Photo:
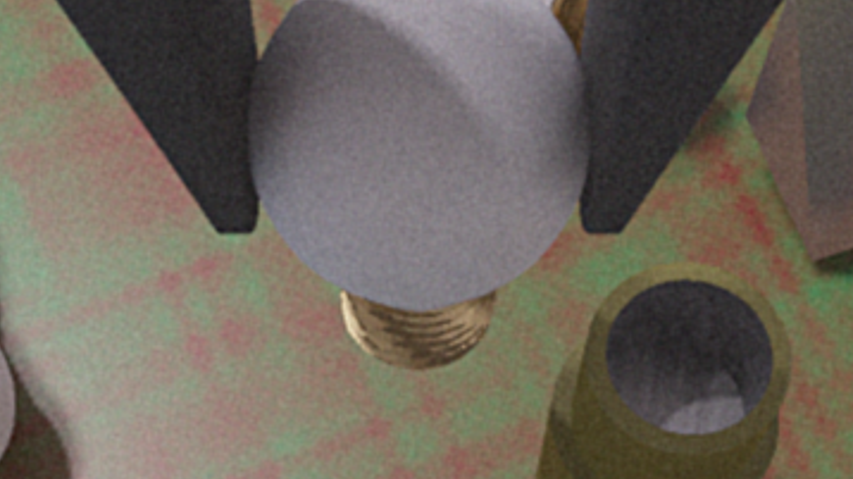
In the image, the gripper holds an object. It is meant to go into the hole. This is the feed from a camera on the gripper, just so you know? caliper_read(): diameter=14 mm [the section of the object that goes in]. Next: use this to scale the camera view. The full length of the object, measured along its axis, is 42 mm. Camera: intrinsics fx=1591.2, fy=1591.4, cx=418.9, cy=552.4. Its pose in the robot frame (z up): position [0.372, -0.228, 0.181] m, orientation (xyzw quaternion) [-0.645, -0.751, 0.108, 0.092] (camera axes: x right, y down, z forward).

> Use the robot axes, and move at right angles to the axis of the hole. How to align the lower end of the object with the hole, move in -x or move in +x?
+x
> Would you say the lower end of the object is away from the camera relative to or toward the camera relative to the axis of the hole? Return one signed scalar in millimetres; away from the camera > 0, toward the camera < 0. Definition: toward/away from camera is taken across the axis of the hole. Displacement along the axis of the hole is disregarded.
0.2
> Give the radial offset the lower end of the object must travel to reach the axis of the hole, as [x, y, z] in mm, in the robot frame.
[1.3, 24.8, 0.0]
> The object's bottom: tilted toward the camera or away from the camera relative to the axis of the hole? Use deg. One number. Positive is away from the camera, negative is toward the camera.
1
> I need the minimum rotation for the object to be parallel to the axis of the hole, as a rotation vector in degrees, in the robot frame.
[0, -1, 0]
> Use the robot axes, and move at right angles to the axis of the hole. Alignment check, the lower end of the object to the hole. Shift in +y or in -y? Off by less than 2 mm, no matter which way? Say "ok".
+y
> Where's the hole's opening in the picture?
[689, 355]
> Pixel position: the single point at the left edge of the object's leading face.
[347, 289]
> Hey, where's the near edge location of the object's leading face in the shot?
[404, 370]
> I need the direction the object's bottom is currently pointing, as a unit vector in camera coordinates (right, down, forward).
[0.00, 0.26, 0.96]
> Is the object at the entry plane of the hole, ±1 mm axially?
yes
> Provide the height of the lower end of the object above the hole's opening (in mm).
0.3
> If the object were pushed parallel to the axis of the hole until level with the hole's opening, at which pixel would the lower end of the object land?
[419, 304]
